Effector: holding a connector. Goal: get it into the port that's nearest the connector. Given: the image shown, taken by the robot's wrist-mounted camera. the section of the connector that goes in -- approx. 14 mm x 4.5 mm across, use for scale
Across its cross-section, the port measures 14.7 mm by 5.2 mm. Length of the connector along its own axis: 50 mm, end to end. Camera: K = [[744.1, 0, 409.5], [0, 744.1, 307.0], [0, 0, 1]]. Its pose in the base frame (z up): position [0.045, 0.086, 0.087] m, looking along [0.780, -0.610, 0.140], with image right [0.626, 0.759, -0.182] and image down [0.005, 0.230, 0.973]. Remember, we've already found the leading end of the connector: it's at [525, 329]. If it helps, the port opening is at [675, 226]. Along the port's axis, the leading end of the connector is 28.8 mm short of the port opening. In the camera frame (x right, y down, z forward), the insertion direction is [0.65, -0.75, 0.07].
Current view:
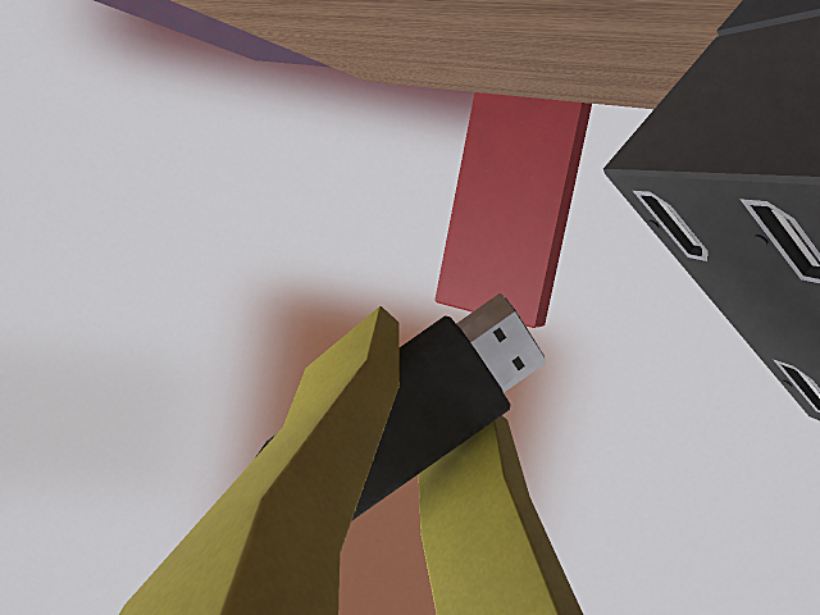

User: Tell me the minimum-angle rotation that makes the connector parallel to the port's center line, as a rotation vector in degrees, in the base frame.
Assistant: [-12, 6, -5]
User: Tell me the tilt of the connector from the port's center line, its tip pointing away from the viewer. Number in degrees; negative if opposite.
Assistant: -1
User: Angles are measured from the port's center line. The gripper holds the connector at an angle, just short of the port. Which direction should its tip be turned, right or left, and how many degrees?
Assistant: Left, 14 degrees
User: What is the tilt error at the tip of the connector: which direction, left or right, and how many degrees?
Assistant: Right, 14°
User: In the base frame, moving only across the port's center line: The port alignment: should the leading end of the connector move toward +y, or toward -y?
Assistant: +y
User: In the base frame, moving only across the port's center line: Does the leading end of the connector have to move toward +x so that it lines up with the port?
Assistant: yes
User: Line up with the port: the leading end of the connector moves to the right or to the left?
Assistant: right
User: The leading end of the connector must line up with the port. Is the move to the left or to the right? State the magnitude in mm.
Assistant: 7.6 mm right
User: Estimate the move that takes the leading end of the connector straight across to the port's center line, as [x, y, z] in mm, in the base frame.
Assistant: [2.5, 6.3, 3.5]
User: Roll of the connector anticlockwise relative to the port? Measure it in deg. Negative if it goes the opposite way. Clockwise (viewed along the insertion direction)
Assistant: 0
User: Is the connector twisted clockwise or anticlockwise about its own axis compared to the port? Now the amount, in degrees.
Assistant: 0°
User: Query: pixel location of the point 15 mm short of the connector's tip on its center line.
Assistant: [450, 382]
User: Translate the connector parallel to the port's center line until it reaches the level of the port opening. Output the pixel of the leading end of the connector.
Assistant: [637, 198]
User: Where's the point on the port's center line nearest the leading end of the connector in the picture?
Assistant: [562, 359]
